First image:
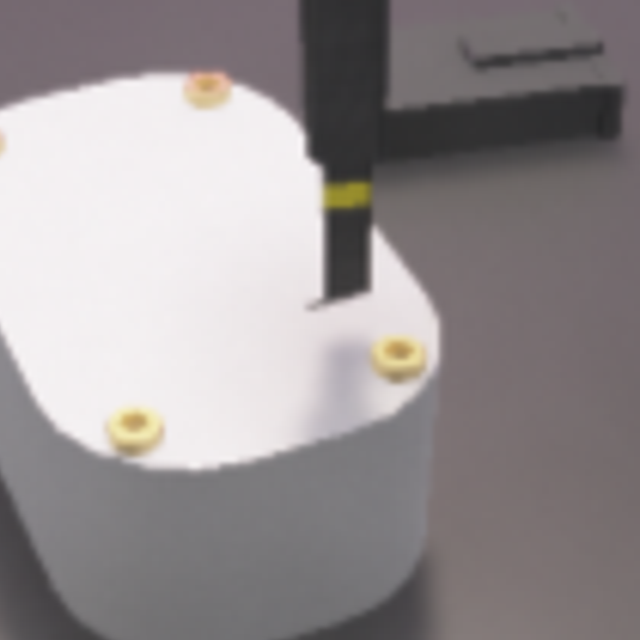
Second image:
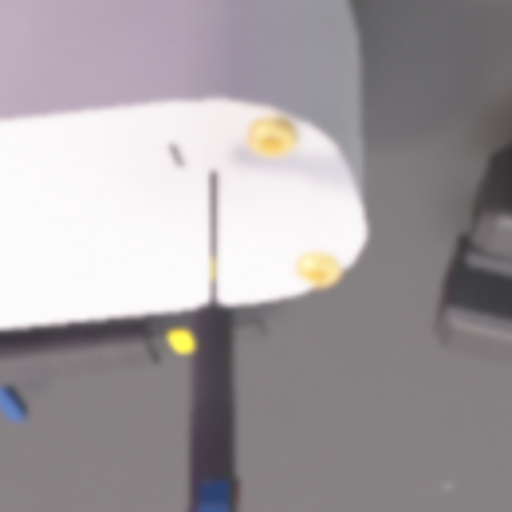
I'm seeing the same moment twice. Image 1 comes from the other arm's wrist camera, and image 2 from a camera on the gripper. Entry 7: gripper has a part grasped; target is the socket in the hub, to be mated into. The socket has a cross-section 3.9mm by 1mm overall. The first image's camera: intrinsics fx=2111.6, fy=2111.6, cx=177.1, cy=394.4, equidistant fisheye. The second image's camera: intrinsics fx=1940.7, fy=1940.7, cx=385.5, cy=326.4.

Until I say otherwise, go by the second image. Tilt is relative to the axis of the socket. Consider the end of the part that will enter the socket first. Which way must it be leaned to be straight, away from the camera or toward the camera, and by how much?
Away from the camera, 2°
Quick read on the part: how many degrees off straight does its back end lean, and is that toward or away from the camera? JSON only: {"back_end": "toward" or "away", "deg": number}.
{"back_end": "away", "deg": 2}
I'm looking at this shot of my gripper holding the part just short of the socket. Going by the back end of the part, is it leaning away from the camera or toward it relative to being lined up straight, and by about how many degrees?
Away from the camera, 2°
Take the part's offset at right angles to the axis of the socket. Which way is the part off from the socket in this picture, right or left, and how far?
Right, 3.2 mm
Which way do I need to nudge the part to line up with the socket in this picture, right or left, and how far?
Left, 3.2 mm
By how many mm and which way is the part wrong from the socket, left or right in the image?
3.2 mm right
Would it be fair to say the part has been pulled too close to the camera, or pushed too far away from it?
pulled
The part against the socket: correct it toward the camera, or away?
away
